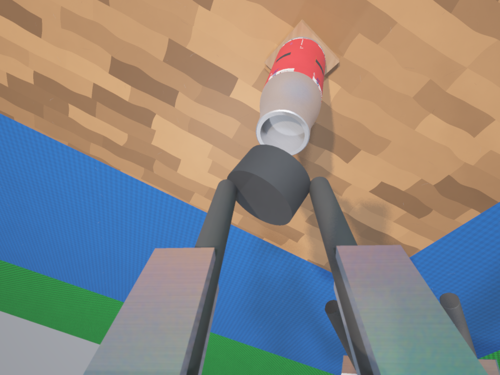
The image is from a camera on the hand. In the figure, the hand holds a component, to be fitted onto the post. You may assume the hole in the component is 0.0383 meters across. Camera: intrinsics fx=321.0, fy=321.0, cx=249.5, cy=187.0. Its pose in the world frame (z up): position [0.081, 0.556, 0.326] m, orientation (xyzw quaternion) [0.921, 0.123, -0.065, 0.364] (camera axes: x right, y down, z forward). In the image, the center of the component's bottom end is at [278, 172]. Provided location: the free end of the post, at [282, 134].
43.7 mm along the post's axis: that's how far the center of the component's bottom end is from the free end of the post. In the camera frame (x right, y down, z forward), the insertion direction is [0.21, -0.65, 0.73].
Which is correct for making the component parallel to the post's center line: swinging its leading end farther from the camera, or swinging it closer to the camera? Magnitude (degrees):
15 degrees farther
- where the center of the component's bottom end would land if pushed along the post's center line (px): [287, 132]

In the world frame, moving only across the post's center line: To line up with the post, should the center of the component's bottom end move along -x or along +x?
-x
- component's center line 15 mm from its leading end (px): [264, 191]
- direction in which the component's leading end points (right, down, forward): [0.55, -0.69, 0.48]
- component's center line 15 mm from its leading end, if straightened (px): [274, 190]

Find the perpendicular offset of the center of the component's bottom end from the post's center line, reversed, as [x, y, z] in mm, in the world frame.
[-3.1, -3.2, 0.0]

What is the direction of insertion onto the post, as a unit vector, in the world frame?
[0.00, 0.00, -1.00]
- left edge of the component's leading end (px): [248, 155]
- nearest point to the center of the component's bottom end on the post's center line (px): [271, 175]

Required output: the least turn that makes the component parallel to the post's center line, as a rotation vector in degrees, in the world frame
[-15, 19, 0]

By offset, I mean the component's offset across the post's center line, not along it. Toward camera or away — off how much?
3 mm toward the camera.
